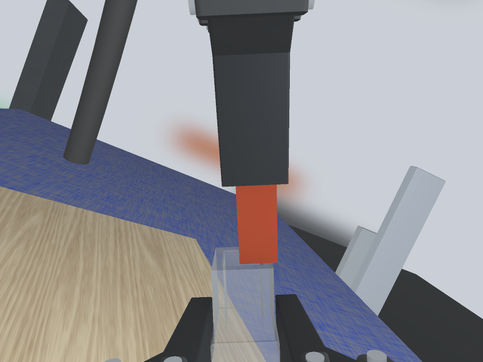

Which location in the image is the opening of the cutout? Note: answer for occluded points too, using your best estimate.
(242, 257)
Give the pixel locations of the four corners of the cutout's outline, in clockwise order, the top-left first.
(224, 250), (259, 249), (261, 264), (222, 265)
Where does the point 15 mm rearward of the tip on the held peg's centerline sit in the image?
(256, 217)
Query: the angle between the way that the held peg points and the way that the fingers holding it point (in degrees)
4°
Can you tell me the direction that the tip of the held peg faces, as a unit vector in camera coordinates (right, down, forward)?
[0.04, 0.96, 0.28]
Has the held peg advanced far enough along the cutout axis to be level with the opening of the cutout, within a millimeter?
yes
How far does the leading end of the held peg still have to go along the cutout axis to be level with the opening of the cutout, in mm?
1 mm
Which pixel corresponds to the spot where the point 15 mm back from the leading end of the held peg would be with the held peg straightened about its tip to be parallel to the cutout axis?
(256, 215)
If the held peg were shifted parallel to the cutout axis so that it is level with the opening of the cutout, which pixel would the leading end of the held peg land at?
(257, 256)
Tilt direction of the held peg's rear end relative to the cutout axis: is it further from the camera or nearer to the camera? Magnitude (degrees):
nearer, 7°
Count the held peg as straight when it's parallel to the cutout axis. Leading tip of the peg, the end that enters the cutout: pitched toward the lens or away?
Away
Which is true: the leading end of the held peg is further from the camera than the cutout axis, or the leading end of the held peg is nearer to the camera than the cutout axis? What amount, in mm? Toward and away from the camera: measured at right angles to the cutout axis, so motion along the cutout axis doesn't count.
0 mm
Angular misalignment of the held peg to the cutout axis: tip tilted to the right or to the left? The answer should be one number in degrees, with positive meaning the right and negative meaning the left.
0
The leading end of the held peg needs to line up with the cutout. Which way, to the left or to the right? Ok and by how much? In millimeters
left, 6 mm
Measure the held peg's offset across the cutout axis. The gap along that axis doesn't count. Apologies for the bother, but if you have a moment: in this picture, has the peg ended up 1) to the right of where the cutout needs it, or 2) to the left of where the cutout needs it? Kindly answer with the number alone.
1
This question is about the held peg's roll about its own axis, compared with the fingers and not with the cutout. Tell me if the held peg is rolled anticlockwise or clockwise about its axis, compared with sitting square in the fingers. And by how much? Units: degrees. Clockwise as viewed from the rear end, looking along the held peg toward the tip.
0°
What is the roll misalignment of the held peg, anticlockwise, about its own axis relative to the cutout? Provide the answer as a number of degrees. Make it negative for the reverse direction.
0
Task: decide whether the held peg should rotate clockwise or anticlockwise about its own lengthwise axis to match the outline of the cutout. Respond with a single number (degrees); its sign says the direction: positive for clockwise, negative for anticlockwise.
0
